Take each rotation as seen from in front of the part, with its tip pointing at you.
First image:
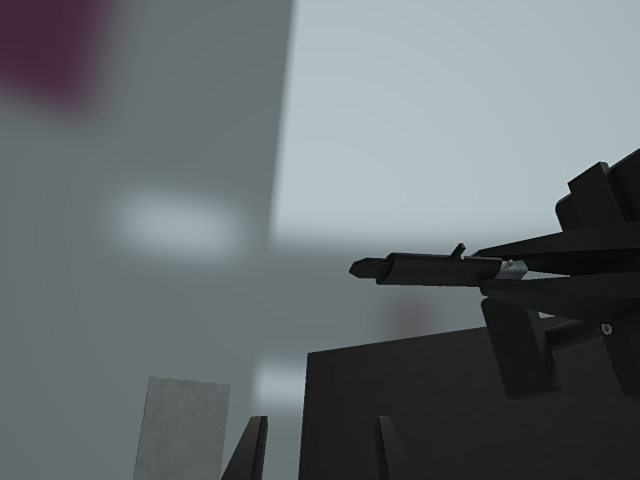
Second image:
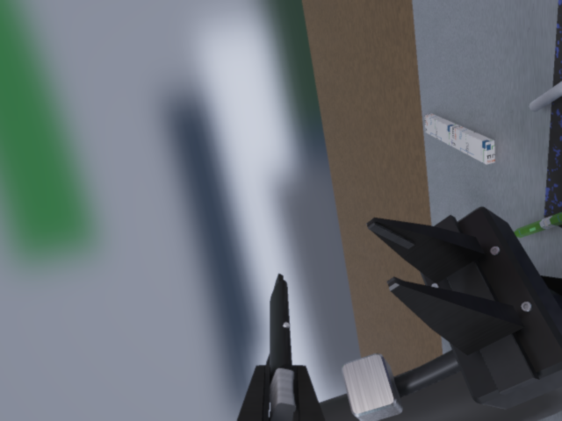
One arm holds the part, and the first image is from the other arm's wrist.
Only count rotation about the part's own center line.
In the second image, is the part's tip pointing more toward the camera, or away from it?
Away

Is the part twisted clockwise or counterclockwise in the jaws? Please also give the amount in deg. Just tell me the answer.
Counterclockwise, 16.5°

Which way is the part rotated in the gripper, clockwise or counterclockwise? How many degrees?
Counterclockwise, 16.5°
